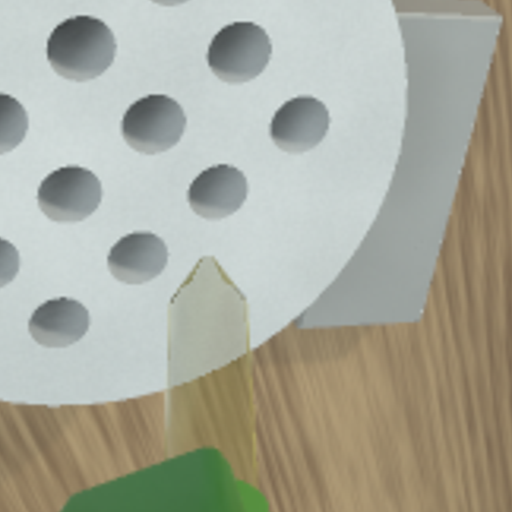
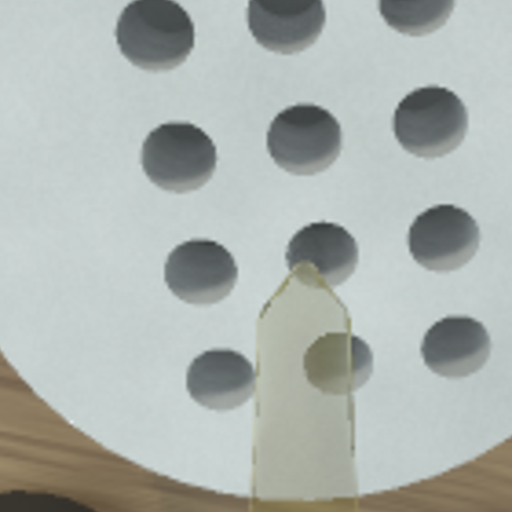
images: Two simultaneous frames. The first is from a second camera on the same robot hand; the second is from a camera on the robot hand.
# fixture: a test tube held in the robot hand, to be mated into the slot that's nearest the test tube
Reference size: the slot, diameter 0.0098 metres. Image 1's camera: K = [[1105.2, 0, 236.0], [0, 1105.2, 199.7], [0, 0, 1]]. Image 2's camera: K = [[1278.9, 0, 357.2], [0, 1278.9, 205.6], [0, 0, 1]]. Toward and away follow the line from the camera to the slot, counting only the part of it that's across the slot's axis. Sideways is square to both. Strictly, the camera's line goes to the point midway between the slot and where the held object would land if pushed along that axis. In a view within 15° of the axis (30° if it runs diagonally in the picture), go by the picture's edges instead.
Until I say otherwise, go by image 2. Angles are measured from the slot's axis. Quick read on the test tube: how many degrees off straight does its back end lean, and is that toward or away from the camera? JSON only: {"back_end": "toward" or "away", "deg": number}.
{"back_end": "away", "deg": 17}
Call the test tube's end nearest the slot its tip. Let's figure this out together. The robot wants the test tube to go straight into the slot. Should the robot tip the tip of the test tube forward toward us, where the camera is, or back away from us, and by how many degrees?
Back away from us, 17 degrees.
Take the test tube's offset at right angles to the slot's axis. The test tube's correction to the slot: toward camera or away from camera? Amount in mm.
Toward camera, 2 mm.
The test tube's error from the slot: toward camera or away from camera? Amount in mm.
Away from camera, 2 mm.
